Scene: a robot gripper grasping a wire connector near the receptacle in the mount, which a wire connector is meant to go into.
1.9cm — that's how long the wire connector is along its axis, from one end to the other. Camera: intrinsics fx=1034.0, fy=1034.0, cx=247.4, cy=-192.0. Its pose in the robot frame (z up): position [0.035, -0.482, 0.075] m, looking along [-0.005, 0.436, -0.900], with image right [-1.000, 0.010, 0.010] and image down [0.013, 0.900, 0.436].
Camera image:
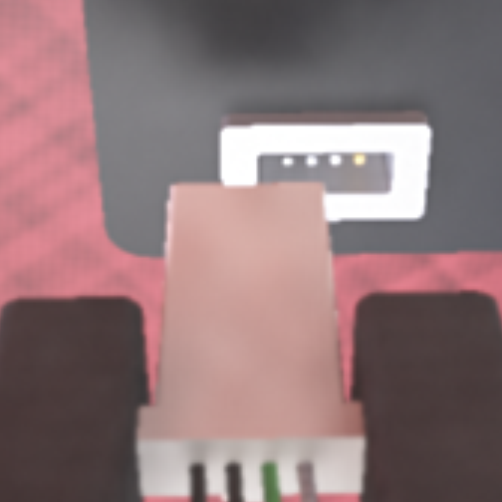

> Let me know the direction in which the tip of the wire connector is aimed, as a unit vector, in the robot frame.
[0.00, 0.00, -1.00]

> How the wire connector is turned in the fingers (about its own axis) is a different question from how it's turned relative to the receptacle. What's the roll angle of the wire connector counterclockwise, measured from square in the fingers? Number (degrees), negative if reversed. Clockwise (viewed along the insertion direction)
0.0

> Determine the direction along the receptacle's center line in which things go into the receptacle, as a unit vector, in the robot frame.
[0.00, 0.00, -1.00]

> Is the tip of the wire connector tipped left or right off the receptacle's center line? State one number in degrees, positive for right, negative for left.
0.0

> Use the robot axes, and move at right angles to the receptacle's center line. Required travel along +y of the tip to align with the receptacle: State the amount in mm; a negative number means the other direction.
6

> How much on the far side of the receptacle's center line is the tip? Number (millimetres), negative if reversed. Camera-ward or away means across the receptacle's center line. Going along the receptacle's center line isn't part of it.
-6

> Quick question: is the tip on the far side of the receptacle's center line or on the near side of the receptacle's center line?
near side
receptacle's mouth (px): (324, 174)
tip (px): (247, 203)
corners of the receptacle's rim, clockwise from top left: (255, 152), (395, 150), (392, 194), (255, 197)
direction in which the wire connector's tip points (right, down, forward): [-0.01, -0.44, 0.90]
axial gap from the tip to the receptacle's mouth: 8 mm
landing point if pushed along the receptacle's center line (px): (246, 123)
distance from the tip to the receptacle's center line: 8 mm
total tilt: 0.0 degrees
